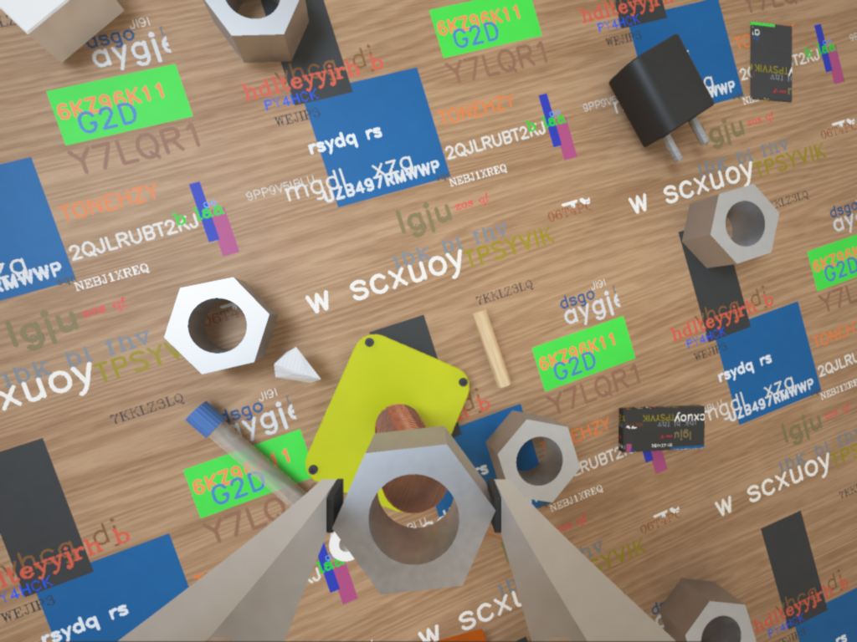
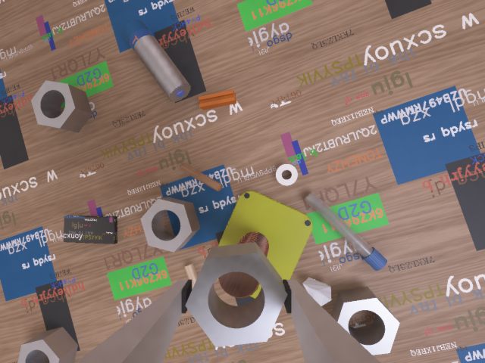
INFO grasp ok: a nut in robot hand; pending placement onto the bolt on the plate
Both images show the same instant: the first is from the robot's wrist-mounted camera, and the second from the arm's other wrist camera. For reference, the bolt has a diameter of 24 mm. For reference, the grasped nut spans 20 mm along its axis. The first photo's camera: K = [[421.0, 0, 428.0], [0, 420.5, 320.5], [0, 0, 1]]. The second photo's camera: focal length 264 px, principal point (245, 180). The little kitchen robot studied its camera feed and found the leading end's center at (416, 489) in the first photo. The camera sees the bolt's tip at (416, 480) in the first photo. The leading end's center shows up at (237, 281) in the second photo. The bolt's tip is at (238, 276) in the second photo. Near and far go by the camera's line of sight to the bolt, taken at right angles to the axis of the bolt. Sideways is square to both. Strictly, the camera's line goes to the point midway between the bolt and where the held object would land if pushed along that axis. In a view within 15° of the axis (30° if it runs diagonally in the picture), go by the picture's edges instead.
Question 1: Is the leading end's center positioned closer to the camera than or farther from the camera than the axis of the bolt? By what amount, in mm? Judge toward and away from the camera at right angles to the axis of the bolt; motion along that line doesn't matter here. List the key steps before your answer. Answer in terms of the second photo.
The second photo: leading end at (237, 281), bolt at (238, 276)
The first photo: leading end at (416, 489), bolt at (416, 480)
Let g be the gap along the axis, d the offset away from the second photo's camera, and s the offset to the right in the second photo
s ≈ 0.8 mm
In the second photo it looks 2.3 mm out along the axis: 0.37 g + 0.93 d - 0.01 s = 2.3
In the first photo it looks 2.5 mm out along the axis: 0.38 g - 0.65 d - 0.65 s = 2.5
Solving: g = 7.3 mm, d = -0.4 mm
Answer: closer, 0.4 mm

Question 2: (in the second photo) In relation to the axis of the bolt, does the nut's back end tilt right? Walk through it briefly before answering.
Leading end at (237, 281)
20 mm back along its center line: (236, 299)
If it were straight, that would be at (229, 298)
The difference has a component of 6.8 px right
At about 2.35 px/mm, that's 6.8 / 2.35 = 2.9 mm
Its back end leans asin(2.9 / 20) = 8° that way, so its leading end points left
Answer: yes
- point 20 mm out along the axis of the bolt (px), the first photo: (424, 507)
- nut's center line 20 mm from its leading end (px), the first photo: (413, 518)
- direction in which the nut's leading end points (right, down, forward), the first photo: [0.00, 0.00, 1.00]
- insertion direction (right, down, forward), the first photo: [-0.16, -0.01, 0.99]
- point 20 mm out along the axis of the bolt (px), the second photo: (230, 292)
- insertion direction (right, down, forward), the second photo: [0.16, 0.01, 0.99]
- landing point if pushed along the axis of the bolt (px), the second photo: (240, 276)
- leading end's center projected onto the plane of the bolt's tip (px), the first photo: (413, 480)
